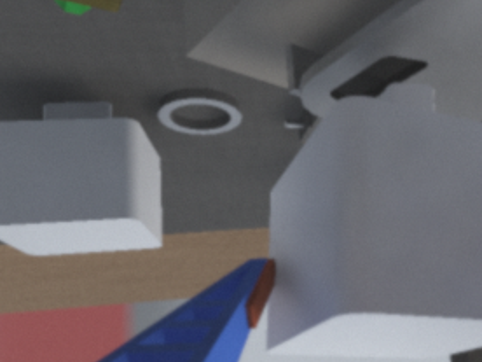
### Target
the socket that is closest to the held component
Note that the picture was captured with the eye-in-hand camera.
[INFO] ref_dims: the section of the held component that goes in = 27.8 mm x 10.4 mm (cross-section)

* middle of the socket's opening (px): (373, 82)
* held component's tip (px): (391, 107)
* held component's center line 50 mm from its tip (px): (397, 296)
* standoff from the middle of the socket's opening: 10 mm
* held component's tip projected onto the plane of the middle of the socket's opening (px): (387, 74)
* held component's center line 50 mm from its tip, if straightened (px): (413, 298)

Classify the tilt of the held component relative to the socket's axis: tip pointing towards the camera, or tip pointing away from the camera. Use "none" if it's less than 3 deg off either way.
away

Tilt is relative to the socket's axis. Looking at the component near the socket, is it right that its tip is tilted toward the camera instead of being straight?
No

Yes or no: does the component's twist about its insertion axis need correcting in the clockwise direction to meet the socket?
Yes

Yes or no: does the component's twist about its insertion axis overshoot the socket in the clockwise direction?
No

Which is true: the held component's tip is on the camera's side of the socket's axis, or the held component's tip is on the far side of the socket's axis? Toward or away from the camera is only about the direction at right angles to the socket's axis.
camera's side

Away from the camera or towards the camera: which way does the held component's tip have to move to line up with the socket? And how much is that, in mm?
away, 3 mm
